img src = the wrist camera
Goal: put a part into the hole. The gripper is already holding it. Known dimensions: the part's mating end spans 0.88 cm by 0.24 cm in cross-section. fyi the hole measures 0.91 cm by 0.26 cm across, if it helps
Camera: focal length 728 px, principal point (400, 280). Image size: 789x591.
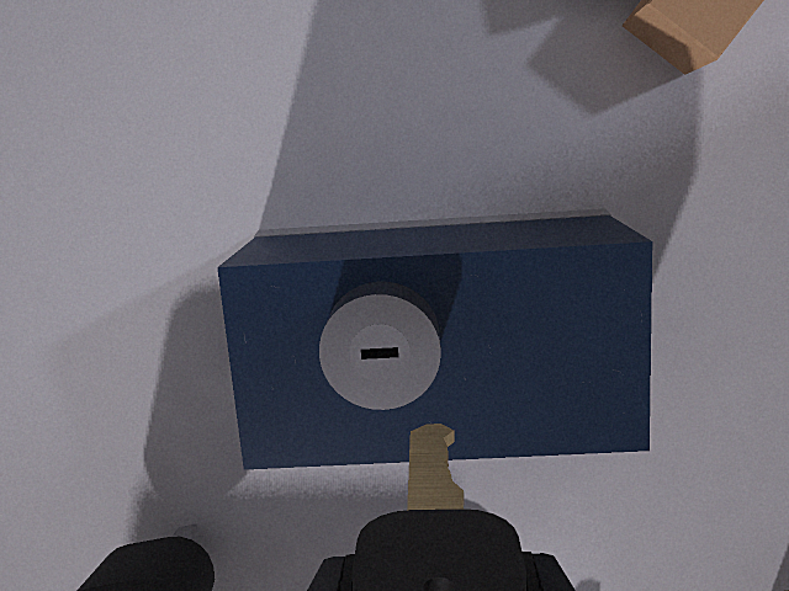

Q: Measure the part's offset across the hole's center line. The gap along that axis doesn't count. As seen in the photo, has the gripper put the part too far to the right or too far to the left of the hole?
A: It has put it too far to the right.
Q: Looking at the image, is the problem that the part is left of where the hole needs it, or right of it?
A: It's right of it.
